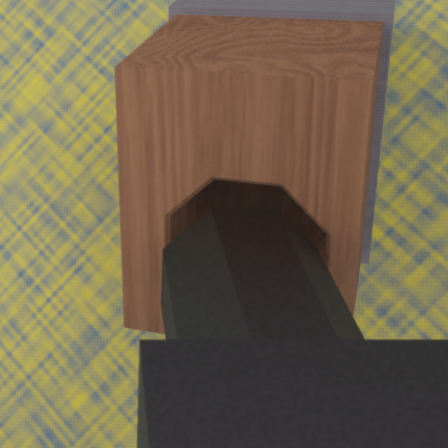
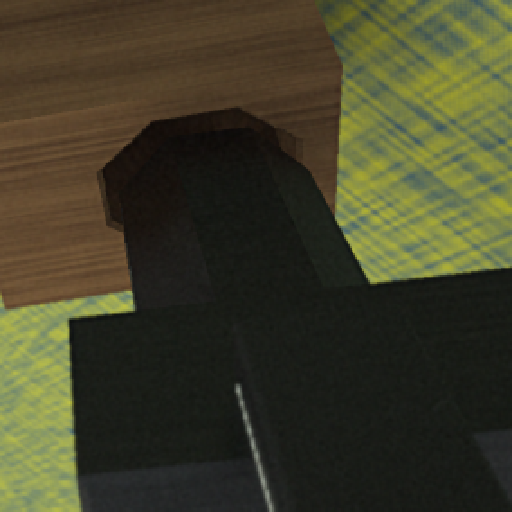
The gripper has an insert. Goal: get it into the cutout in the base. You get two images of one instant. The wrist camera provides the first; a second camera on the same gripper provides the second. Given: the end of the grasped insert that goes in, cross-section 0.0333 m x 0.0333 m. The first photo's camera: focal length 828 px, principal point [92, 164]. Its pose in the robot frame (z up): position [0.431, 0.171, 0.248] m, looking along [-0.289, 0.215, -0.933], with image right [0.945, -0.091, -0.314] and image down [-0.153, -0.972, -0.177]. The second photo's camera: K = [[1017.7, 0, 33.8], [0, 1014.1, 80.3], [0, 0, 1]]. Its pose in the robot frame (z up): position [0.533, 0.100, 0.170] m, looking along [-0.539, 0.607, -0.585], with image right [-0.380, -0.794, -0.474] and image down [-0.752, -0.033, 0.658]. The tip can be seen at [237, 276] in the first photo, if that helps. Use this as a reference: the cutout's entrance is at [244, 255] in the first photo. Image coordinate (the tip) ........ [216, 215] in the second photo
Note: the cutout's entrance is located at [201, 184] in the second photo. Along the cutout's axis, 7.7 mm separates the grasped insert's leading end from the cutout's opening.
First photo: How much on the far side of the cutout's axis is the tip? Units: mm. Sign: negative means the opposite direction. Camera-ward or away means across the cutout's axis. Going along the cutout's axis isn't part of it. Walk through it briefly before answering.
The first photo: tip at [237, 276], cutout at [244, 255]
The second photo: tip at [216, 215], cutout at [201, 184]
Let g be the gap along the axis, d the offset away from the first photo's camera, and s the offset to the right in the first photo
s ≈ 0.4 mm
In the first photo it looks 4.9 mm out along the axis: 0.51 g + 0.86 d = 4.9
In the second photo it looks 5.9 mm out along the axis: 0.76 g + 0.25 d - 0.6 s = 5.9
Solving: g = 7.7 mm, d = 1.1 mm
So: 1.1
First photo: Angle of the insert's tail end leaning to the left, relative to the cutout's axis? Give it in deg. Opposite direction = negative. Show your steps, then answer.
Tip at [237, 276]
50 mm back along its center line: [287, 432]
If it were straight, that would be at [180, 424]
The difference has a component of 103.2 px to the right
At about 6.29 px/mm, that's 103.2 / 6.29 = 16.4 mm
Its tail end leans asin(16.4 / 50) = 19° that way, so its tip points to the left
So: -19
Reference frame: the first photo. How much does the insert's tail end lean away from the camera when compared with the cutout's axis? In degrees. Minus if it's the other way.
-6
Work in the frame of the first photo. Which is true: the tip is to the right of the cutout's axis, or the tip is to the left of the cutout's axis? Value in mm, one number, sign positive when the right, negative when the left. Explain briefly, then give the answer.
Tip at [237, 276], cutout at [244, 255]
Gap along the axis ≈ 7.7 mm
Pushed straight in, it lands at [244, 259]
Its miss has a component of 1.9 px to the right
Scale that way ≈ 4.51 px/mm
Offset = 1.9 / 4.51 = 0.4 mm
So: 0.4
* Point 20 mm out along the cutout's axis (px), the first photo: [226, 300]
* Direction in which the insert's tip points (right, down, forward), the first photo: [0.00, -0.38, 0.92]
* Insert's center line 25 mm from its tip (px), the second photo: [242, 296]
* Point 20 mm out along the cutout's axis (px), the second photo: [223, 272]
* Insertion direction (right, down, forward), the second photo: [-0.07, -0.67, 0.74]
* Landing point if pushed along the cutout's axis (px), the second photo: [207, 182]
